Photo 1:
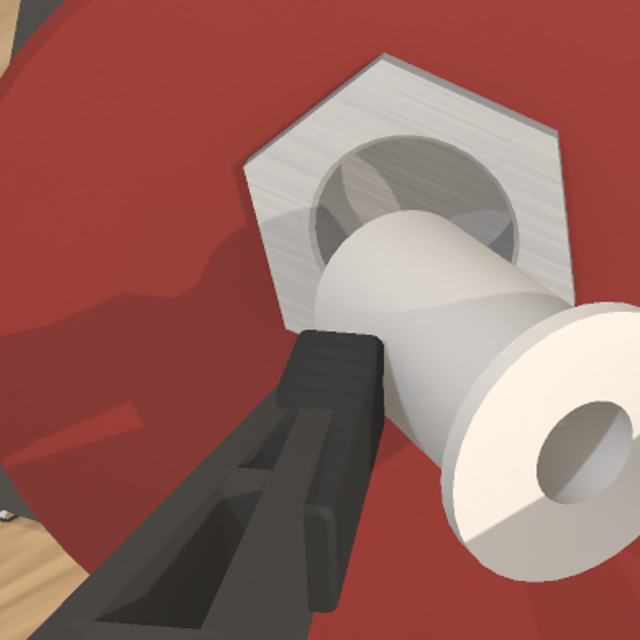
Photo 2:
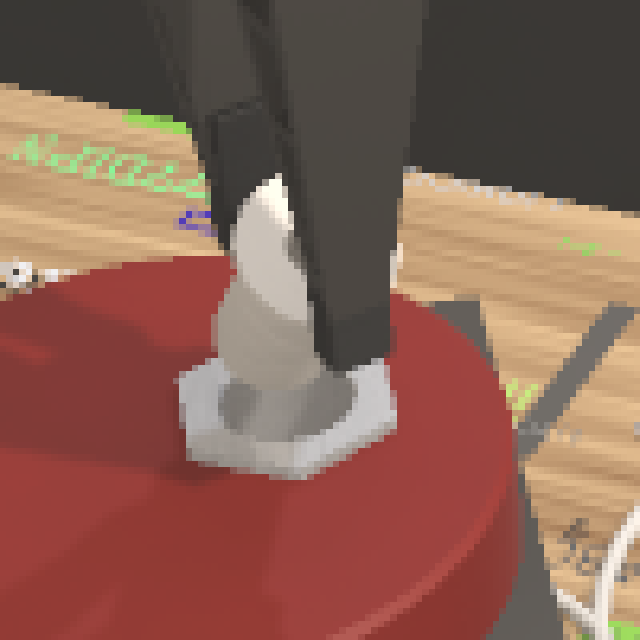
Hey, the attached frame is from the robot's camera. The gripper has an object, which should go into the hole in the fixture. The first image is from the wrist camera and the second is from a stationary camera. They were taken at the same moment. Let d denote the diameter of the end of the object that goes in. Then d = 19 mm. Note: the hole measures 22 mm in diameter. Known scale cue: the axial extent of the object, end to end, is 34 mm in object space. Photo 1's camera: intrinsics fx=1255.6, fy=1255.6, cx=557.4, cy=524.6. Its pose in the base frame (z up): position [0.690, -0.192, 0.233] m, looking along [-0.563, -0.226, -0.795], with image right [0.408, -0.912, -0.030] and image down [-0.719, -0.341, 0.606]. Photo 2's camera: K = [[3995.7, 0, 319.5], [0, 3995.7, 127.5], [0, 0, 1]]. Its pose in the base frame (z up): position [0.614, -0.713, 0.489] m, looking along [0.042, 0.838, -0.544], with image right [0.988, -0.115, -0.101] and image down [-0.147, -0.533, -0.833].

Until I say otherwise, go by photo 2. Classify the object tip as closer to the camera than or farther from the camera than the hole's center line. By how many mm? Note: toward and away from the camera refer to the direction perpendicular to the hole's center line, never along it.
closer, 0.4 mm
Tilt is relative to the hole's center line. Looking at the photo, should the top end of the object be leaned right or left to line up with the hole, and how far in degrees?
Left, 15°
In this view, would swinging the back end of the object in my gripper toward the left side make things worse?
No
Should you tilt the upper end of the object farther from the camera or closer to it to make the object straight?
farther
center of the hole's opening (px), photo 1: [414, 238]
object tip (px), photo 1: [400, 300]
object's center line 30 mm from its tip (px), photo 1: [560, 432]
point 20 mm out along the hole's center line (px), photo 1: [389, 325]
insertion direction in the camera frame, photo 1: [0.03, -0.61, 0.80]
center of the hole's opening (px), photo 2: [285, 397]
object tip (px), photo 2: [271, 336]
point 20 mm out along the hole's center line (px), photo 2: [272, 296]
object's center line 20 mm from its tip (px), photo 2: [297, 284]
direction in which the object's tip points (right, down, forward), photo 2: [-0.21, 0.44, 0.87]
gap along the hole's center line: 12.5 mm
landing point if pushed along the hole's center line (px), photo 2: [279, 399]
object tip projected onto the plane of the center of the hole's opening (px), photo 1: [414, 247]
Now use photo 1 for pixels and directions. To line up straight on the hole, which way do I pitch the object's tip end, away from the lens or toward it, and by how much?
Toward the lens, 13°
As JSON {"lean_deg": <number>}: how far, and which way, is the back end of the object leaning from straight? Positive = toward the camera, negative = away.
{"lean_deg": 13}
